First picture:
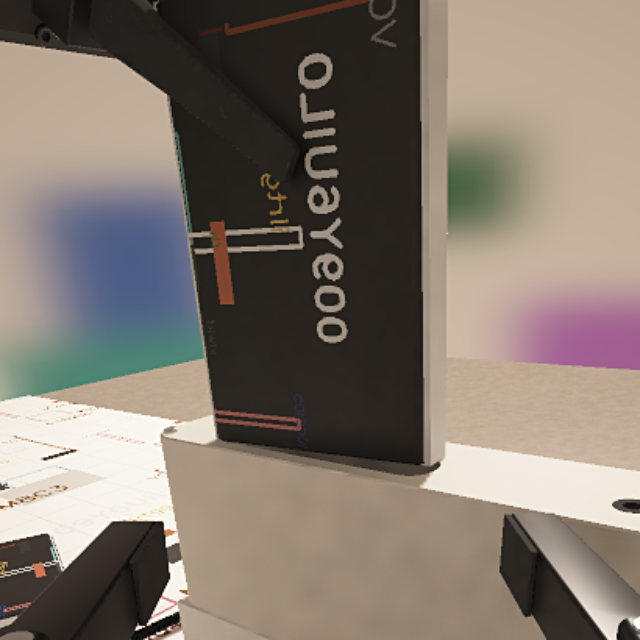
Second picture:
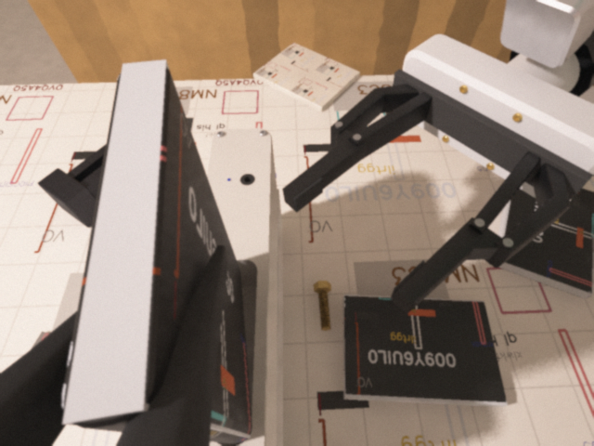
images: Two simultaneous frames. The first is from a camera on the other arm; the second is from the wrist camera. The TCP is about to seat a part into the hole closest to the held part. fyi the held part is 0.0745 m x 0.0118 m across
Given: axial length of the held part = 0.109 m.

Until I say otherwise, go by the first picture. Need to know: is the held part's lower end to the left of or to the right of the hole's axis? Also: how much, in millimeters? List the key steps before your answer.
Bottom at [321, 446], hole at [320, 449]
Gap along the axis ≈ 0.2 mm
Pushed straight in, it lands at [321, 447]
Its miss has a component of 1.6 px to the right
Scale that way ≈ 3.43 px/mm
Offset = 1.6 / 3.43 = 0.5 mm
=> right, 0.5 mm
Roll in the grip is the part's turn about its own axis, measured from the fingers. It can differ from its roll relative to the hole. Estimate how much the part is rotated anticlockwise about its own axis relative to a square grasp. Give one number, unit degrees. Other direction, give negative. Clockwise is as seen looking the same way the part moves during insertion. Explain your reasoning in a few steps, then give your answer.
Across its bottom, its midline runs from [224, 435] to [436, 460]
Square in the fingers, that would run from [237, 430] to [425, 467]
So it's rolled about 9° anticlockwise
=> 9
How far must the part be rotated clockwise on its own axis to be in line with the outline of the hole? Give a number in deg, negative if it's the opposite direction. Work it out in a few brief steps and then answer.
Across its bottom, its midline runs from [224, 435] to [436, 460]
Matched to the hole, that would run from [235, 431] to [428, 465]
So it's rolled about 7° anticlockwise
=> 7
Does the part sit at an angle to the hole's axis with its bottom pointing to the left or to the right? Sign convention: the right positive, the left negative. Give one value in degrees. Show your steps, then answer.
Bottom at [321, 446]
50 mm back along its center line: [307, 261]
If it were straight, that would be at [307, 261]
The difference has a component of 0.0 px to the right
At about 3.82 px/mm, that's 0.0 / 3.82 = 0.0 mm
Its upper end leans asin(0.0 / 50) = 0° that way
=> 0
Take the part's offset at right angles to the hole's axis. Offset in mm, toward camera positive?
-2.2 mm
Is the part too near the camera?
No
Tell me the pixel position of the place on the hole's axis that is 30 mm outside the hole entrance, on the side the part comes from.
[311, 342]
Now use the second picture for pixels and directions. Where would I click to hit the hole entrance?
[237, 340]
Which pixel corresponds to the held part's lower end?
[232, 343]
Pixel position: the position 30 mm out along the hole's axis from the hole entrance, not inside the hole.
[224, 319]
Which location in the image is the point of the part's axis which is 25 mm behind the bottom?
[221, 326]
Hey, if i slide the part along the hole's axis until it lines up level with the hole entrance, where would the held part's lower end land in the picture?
[232, 343]
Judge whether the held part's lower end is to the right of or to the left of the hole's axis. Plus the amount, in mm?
left, 1.9 mm
